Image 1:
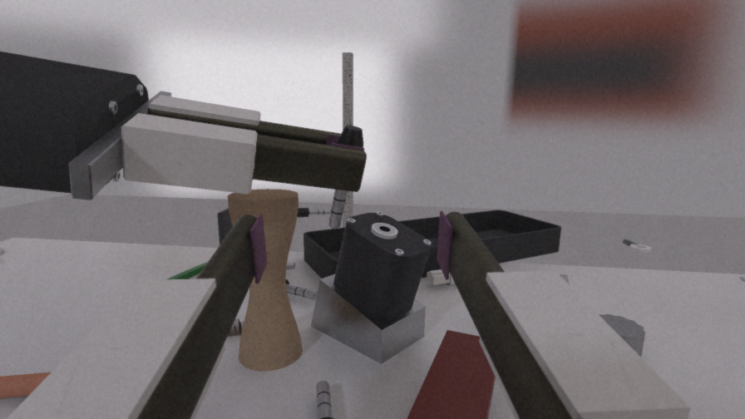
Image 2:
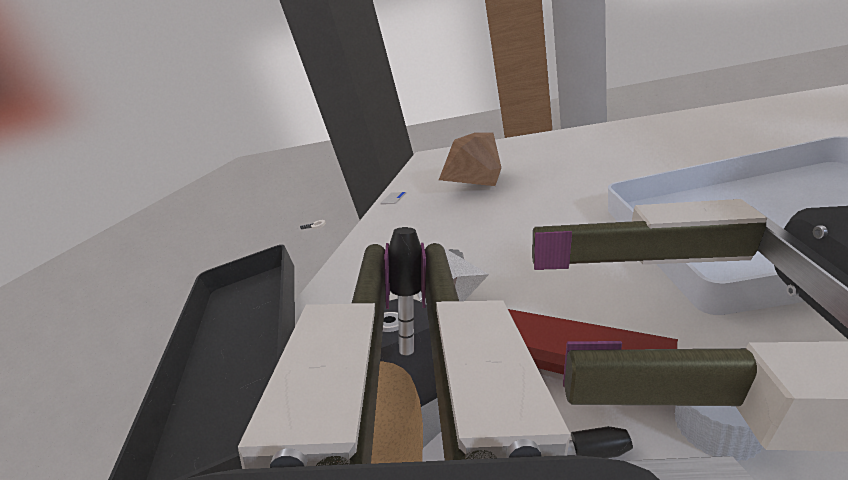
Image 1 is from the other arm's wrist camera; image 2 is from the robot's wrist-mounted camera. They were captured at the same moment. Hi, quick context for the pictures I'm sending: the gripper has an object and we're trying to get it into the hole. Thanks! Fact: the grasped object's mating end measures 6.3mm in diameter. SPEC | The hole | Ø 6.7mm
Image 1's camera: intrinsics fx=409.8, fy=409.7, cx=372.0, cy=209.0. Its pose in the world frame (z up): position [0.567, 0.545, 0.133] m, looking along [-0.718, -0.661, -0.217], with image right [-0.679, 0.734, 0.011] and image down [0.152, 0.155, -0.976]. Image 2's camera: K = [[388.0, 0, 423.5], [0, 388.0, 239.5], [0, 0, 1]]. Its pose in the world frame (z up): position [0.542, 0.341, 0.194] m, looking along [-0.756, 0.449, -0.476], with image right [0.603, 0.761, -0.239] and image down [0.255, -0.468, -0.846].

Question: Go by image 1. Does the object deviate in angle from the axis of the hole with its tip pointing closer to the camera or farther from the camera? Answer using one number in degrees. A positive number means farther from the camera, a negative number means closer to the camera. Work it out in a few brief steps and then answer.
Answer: Tip at (333, 226)
50 mm back along its center line: (351, 136)
If it were straight, that would be at (352, 136)
The difference has a component of 0.5 px closer to the camera
At about 0.52 px/mm, that's 0.5 / 0.52 = 1.0 mm
Its back end leans asin(1.0 / 50) = 1° that way, so its tip points farther from the camera
Final answer: +1

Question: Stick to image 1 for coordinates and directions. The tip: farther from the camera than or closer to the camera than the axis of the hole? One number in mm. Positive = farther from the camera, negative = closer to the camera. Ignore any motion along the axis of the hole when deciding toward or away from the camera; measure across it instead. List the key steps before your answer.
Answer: Image 1: tip at (333, 226), hole at (384, 229)
Image 2: tip at (406, 352), hole at (389, 319)
Let g be the gap along the axis, d the offset away from image 1's camera, and s the offset to the right in image 1
s ≈ -27.7 mm
In image 1 it looks -5.7 mm out along the axis: 0.9 g + 0.43 d + 0.03 s = -5.7
In image 2 it looks 6.5 mm across the axis (right is positive): -0.94 d + 0.33 s = 6.5
Solving: g = 2.5 mm, d = -16.6 mm
Final answer: -16.6

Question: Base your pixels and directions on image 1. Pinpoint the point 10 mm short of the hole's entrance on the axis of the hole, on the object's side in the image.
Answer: (388, 213)

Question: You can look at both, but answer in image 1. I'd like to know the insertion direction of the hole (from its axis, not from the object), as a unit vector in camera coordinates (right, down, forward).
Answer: [-0.21, 0.89, 0.39]

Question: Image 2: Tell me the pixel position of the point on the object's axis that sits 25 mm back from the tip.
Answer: (405, 299)

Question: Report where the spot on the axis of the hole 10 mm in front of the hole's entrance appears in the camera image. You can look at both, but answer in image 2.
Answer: (388, 301)

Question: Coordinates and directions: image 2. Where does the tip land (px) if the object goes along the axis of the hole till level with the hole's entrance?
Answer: (406, 357)

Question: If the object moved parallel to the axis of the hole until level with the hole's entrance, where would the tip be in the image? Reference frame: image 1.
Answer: (333, 230)
